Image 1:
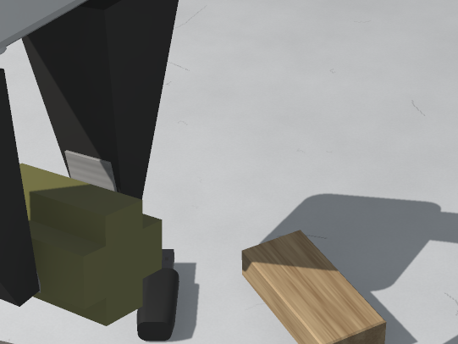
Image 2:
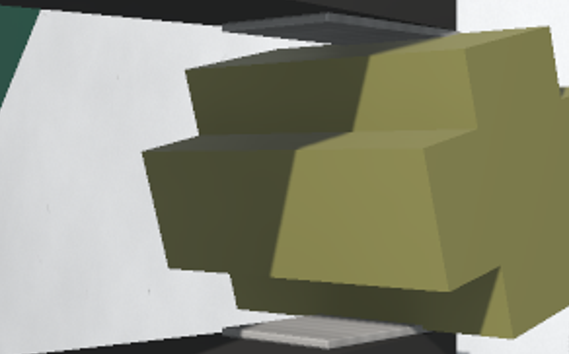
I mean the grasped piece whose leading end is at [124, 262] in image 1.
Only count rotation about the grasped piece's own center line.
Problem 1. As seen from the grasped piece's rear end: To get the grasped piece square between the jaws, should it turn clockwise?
yes
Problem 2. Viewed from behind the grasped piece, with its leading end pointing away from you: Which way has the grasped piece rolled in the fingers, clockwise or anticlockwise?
anticlockwise
